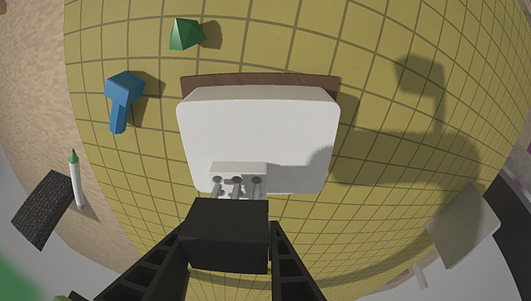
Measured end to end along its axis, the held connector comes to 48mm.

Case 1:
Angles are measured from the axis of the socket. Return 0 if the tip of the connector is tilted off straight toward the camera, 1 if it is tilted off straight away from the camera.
1

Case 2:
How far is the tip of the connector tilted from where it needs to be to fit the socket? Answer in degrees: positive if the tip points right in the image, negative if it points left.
+2.9°
